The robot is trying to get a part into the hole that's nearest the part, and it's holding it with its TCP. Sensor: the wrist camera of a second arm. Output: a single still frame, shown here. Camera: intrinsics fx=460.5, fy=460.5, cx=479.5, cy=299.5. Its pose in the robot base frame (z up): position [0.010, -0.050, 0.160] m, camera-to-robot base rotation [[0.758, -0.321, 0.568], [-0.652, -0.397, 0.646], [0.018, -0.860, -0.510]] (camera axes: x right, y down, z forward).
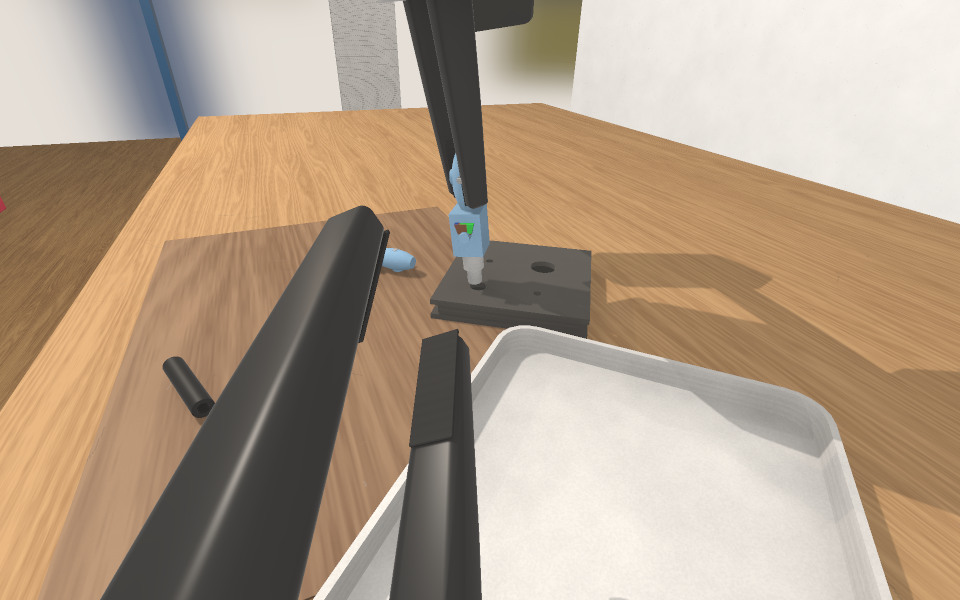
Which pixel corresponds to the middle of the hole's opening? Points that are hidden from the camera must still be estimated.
(478, 286)
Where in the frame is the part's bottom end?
(475, 281)
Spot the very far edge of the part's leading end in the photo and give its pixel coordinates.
(475, 277)
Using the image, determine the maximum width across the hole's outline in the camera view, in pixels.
16 px
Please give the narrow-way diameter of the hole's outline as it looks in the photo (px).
8 px
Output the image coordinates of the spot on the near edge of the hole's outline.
(478, 290)
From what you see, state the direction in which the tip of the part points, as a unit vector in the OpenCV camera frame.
[0.08, 0.86, 0.50]
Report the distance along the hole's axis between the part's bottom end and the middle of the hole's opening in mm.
1.8 mm
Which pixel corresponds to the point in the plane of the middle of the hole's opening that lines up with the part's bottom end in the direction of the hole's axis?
(475, 284)
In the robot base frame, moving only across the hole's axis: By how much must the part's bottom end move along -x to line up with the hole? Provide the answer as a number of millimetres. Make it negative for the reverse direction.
0.2
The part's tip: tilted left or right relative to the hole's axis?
Right
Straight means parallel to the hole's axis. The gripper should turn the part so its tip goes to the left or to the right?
So the tip goes to the left.
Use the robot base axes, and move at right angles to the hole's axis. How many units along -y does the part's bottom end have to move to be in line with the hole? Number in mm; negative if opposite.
2.9
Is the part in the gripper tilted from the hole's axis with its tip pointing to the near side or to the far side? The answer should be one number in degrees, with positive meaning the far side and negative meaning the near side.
0
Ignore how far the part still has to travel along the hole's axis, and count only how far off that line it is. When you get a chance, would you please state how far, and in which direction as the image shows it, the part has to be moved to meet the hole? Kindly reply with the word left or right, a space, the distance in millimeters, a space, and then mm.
right 1.7 mm
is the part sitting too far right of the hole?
no
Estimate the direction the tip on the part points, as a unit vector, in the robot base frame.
[0.07, -0.07, -1.00]
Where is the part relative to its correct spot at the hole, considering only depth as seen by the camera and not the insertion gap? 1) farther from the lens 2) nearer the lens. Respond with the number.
1
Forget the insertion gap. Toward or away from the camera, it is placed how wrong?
Too far away from the camera
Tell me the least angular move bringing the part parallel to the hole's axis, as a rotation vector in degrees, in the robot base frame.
[4, 4, 0]
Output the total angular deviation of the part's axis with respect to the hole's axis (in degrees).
6 degrees
